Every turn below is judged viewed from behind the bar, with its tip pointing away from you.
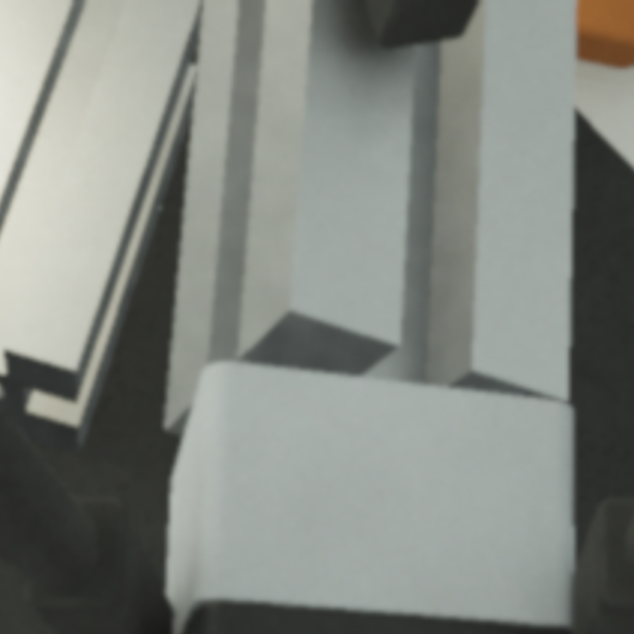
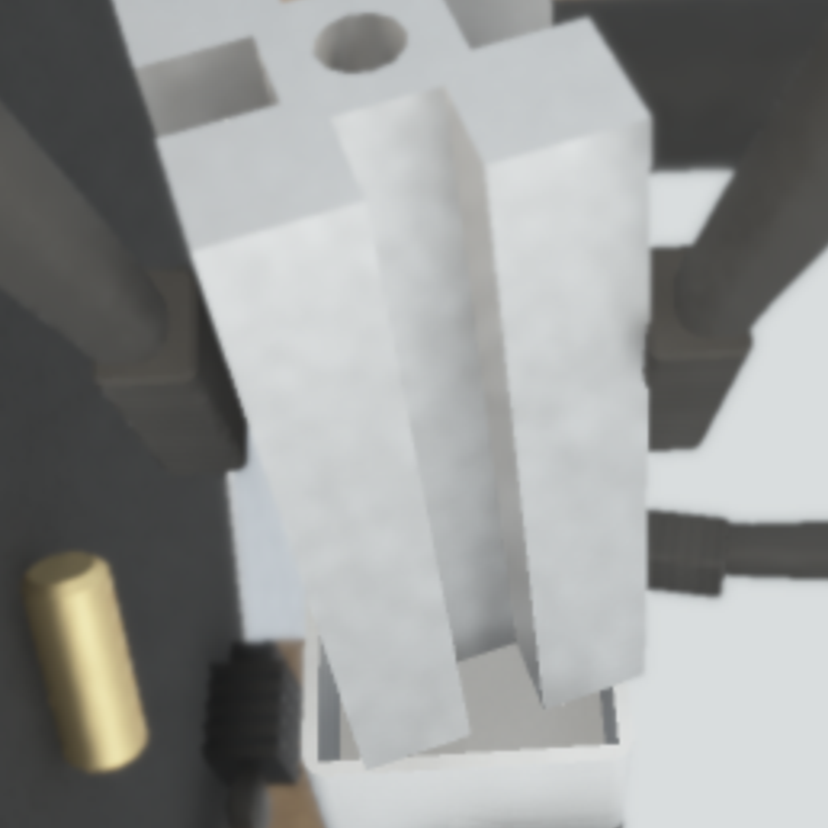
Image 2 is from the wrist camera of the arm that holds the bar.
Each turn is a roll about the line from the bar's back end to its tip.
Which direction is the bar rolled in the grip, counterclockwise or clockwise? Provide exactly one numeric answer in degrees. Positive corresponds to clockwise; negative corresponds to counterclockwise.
-16
